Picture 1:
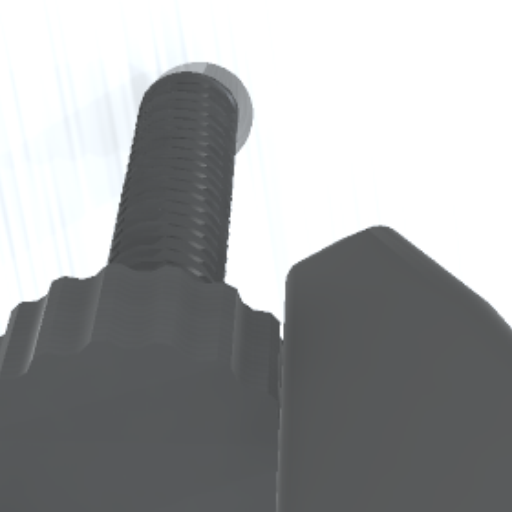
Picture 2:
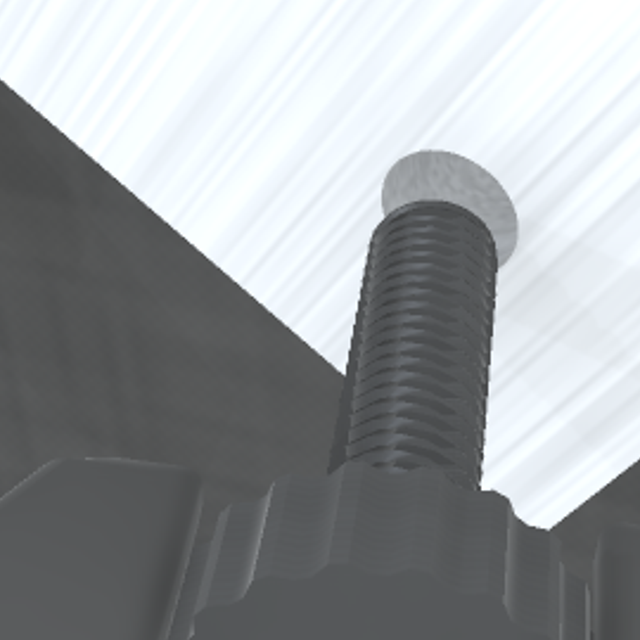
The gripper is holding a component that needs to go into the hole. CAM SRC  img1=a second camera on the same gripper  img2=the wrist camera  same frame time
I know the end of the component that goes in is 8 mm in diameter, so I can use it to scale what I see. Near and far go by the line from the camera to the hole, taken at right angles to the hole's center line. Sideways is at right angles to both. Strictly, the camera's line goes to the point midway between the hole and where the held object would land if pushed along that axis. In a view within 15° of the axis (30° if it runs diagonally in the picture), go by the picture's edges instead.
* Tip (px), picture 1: [189, 112]
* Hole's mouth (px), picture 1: [196, 117]
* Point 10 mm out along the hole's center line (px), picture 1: [216, 158]
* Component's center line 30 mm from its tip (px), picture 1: [149, 379]
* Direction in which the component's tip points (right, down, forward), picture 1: [0.06, -0.50, 0.86]
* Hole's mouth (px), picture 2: [448, 214]
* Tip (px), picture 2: [433, 251]
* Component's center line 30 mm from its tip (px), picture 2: [387, 605]
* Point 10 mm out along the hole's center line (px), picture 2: [380, 305]
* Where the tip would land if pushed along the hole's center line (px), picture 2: [447, 233]
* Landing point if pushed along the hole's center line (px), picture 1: [185, 105]

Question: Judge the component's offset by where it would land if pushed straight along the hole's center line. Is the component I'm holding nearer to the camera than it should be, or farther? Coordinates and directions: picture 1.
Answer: It's nearer than it should be.

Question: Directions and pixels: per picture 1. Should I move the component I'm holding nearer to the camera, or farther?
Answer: I should move it farther.

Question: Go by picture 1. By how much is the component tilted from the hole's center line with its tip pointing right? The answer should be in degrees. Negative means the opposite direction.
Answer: 18

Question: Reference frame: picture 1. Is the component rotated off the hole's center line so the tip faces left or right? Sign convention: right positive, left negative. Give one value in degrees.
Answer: 18

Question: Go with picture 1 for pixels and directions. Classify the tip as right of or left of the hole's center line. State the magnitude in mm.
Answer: 0 mm

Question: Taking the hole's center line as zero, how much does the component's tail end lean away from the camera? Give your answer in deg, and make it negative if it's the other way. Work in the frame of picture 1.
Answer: 8
